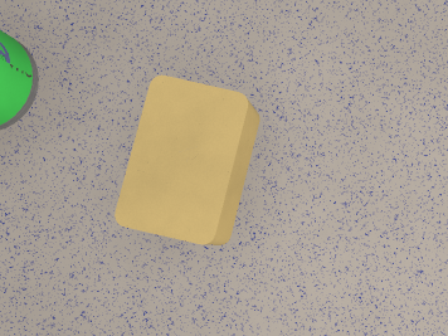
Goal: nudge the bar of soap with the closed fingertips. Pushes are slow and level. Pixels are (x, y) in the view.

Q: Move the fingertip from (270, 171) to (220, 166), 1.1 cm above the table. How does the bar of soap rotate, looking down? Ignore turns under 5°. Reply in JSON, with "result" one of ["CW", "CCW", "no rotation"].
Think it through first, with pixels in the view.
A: In the view, it goes mostly left.
The center of mass is at (192, 163).
The push's line passes through the center of mass.
Pushing left, through the center of mass, slides it with almost no turn.
Answer: {"result": "no rotation"}
